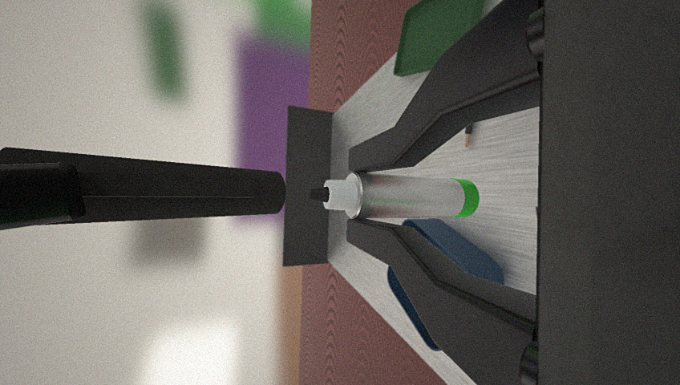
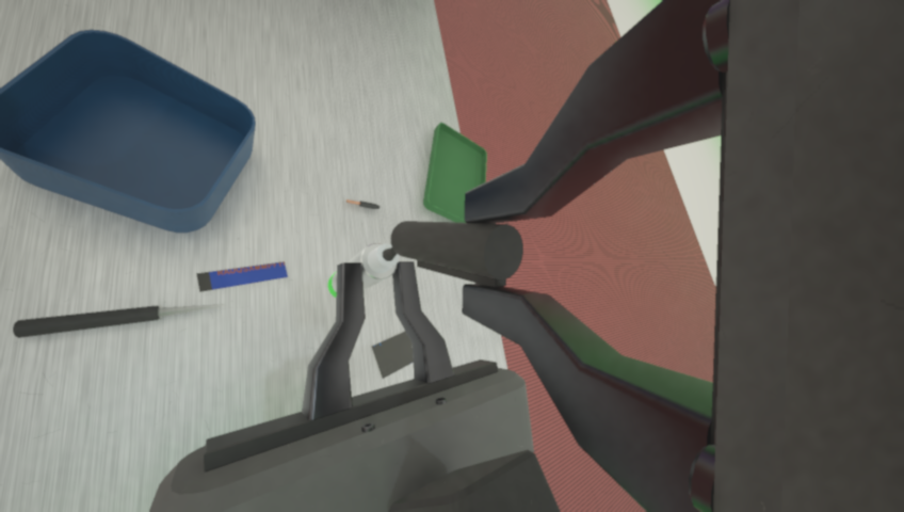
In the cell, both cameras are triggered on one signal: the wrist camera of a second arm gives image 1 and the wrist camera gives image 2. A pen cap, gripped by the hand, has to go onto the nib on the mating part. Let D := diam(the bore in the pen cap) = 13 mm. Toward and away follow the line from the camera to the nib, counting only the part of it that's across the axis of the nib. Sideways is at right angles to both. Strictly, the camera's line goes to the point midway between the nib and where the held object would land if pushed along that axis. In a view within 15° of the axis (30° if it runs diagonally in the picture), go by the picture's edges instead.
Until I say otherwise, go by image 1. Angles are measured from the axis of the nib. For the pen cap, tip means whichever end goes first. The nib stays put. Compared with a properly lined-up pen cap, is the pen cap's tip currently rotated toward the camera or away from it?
The tip is rotated 22° away from the camera.
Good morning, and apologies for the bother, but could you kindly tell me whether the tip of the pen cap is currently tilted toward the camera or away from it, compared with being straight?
Away
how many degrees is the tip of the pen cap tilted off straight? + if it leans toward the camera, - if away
-22°
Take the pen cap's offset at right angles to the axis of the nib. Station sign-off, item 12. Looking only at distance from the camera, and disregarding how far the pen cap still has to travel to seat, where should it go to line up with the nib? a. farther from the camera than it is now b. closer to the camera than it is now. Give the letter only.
b
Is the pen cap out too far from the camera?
Yes
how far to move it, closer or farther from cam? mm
closer, 1 mm
